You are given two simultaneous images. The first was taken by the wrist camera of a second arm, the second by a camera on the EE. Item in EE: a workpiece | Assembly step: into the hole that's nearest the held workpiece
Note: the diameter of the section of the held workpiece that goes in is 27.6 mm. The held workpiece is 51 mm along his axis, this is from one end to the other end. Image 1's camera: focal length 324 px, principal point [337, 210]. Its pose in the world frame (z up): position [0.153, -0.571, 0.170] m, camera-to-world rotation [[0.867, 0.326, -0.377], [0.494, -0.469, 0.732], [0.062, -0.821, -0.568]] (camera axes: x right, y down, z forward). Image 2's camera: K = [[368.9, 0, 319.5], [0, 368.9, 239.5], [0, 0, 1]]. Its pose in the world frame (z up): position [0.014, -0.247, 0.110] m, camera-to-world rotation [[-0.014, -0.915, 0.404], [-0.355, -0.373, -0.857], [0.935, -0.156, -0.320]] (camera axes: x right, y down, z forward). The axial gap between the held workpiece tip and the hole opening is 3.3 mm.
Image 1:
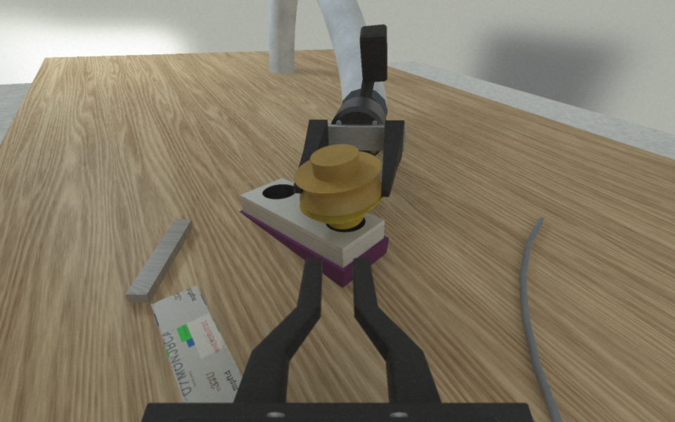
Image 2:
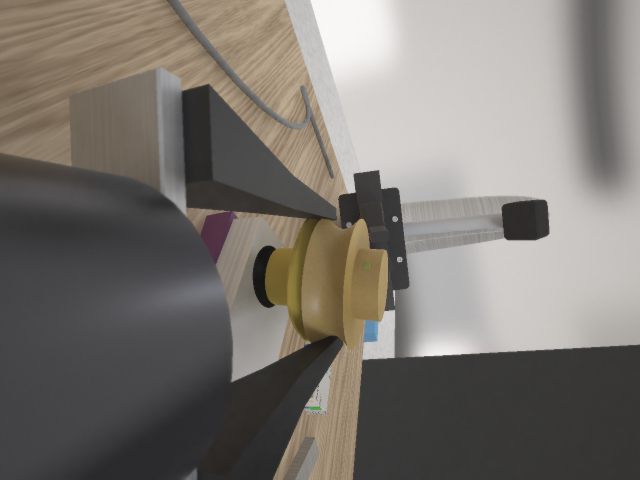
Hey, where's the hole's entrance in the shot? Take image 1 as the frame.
[345, 221]
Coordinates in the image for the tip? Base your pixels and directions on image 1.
[345, 218]
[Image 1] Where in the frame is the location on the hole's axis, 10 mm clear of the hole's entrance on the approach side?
[345, 209]
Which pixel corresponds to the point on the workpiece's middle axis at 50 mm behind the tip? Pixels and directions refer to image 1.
[334, 155]
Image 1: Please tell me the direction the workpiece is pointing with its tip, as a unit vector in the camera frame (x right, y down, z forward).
[0.15, 0.81, 0.56]
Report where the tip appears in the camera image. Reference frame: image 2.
[277, 275]
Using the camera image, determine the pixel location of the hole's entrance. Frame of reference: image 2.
[269, 276]
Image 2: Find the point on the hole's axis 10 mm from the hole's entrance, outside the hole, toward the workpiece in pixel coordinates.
[288, 275]
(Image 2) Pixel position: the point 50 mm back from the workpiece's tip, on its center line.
[381, 285]
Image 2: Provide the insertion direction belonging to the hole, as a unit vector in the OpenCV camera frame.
[-0.92, 0.06, 0.39]
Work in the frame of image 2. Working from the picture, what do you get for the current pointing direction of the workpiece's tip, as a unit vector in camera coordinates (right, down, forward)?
[-0.95, -0.06, 0.30]
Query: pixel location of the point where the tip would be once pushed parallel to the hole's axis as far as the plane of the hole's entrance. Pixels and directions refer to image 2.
[271, 275]
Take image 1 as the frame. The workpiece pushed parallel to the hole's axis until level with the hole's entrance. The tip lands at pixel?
[345, 221]
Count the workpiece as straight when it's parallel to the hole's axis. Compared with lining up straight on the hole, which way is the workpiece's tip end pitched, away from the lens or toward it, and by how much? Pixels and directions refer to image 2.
Toward the lens, 6°
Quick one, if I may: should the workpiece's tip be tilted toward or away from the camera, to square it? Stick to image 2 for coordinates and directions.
Away
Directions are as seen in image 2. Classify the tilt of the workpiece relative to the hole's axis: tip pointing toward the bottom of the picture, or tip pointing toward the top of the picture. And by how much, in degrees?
up, 6°
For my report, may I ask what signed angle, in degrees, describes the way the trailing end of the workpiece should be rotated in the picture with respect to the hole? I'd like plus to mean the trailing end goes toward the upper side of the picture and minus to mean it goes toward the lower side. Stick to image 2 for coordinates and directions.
+6°
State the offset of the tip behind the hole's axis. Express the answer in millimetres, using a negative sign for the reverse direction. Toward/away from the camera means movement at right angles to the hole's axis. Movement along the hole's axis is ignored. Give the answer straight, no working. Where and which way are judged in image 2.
1
